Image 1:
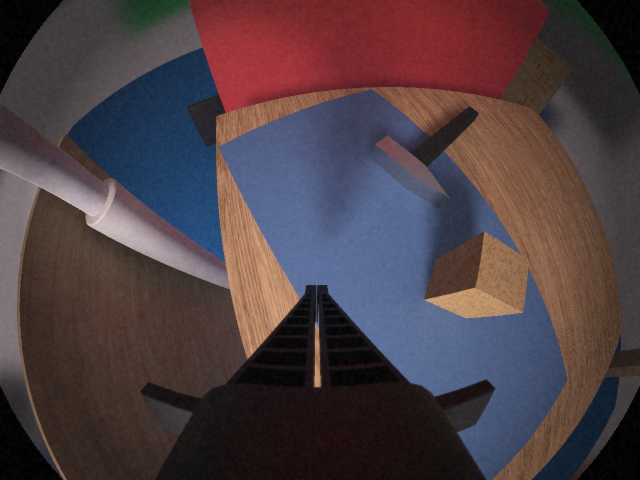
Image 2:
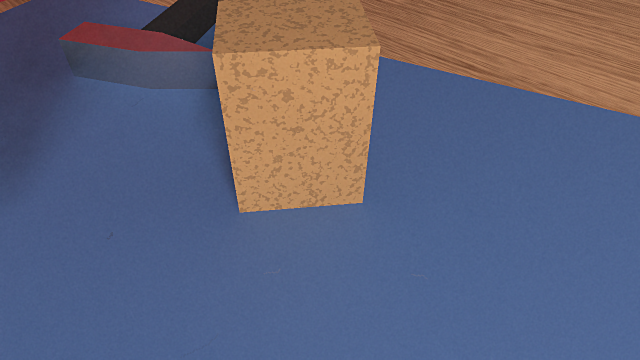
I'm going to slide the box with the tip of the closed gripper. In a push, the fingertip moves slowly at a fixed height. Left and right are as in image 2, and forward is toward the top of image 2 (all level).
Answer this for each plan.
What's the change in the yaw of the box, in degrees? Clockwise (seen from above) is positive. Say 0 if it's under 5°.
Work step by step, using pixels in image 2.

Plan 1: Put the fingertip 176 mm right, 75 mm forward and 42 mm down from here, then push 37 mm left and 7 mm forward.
Center of mass: [295, 109]
Path: [403, 170] to [328, 160]
Looking along the push, its line passes 1 mm left of the center of mass.
That leaves almost no lever to turn it.
Answer: 0
